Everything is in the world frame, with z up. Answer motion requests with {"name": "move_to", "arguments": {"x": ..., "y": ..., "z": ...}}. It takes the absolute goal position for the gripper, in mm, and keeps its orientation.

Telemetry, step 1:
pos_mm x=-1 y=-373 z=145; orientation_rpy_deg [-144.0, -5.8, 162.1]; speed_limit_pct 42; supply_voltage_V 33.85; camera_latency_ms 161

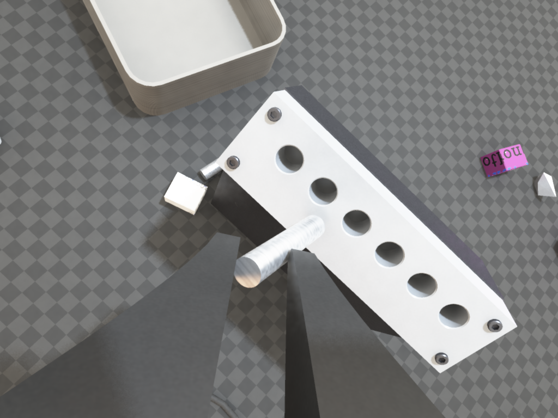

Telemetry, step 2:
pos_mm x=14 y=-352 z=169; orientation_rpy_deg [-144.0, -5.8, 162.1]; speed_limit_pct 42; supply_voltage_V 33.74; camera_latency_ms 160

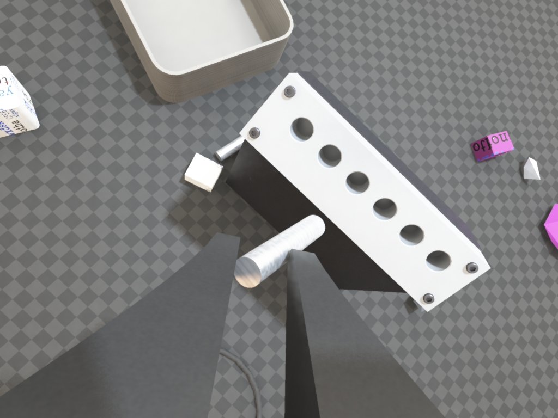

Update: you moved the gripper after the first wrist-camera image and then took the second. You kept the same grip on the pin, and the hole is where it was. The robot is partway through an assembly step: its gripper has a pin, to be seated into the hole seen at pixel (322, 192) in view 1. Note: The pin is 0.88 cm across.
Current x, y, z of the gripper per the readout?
x=14 y=-352 z=169
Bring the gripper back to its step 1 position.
{"name": "move_to", "arguments": {"x": -1, "y": -373, "z": 145}}
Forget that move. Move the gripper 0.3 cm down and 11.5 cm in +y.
{"name": "move_to", "arguments": {"x": 14, "y": -237, "z": 166}}
